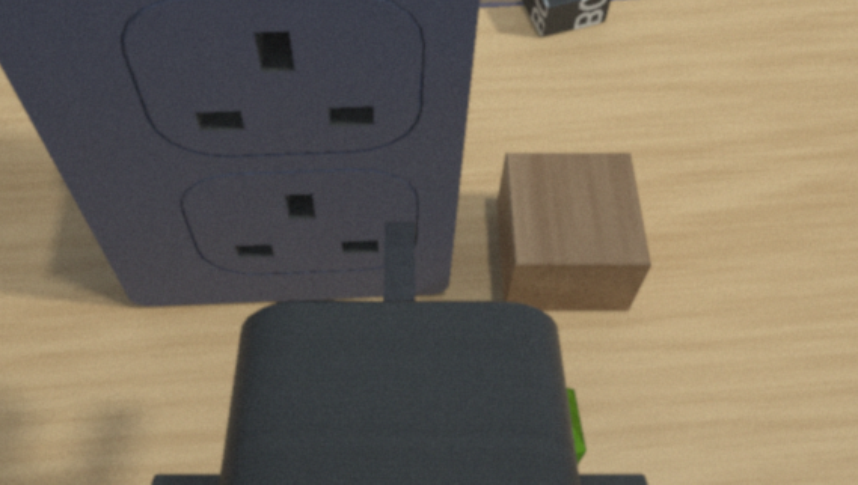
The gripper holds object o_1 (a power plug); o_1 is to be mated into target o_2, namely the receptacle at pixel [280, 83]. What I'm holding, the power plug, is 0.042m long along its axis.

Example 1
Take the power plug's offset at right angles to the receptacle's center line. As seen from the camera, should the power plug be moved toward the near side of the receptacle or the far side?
near
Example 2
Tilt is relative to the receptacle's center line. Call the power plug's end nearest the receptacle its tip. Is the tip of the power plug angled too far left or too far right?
Too far right
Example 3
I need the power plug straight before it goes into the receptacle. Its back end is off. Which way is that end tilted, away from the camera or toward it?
Toward the camera.
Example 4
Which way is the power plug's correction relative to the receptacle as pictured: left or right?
Left
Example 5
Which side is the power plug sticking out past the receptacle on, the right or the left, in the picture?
right
